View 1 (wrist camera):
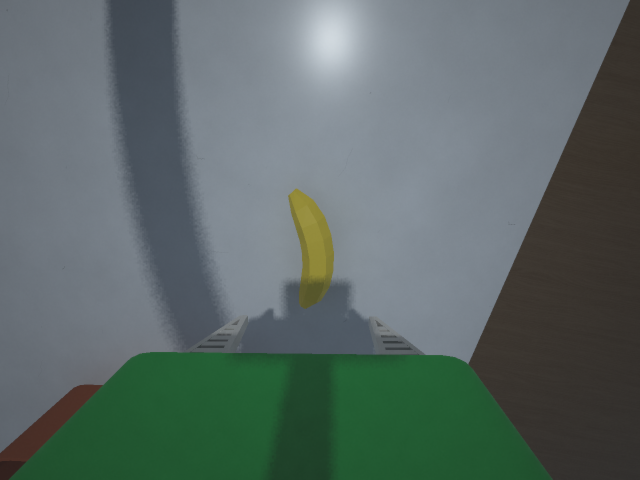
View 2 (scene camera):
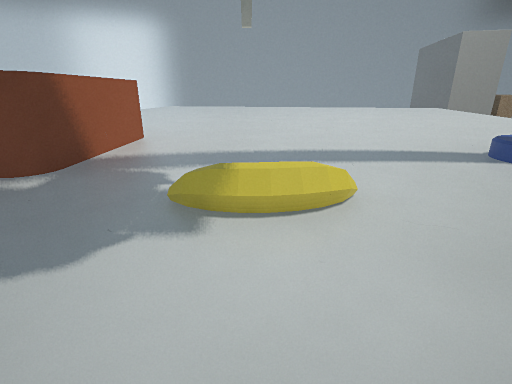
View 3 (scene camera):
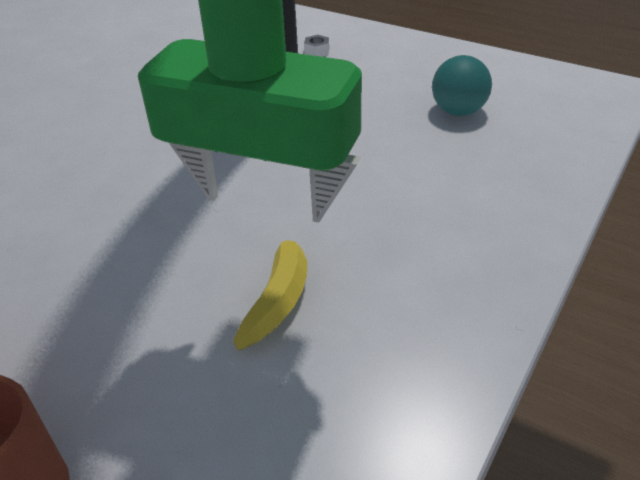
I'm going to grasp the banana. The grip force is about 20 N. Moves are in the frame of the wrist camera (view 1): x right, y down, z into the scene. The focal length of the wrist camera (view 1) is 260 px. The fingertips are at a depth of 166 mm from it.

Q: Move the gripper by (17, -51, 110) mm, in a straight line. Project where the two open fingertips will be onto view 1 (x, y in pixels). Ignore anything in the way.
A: (293, 239) and (365, 239)

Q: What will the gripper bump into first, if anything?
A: The table

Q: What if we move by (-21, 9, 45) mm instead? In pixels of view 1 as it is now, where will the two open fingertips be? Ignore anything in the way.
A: (237, 313) and (331, 314)

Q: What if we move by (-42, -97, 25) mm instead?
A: (200, 177) and (304, 178)
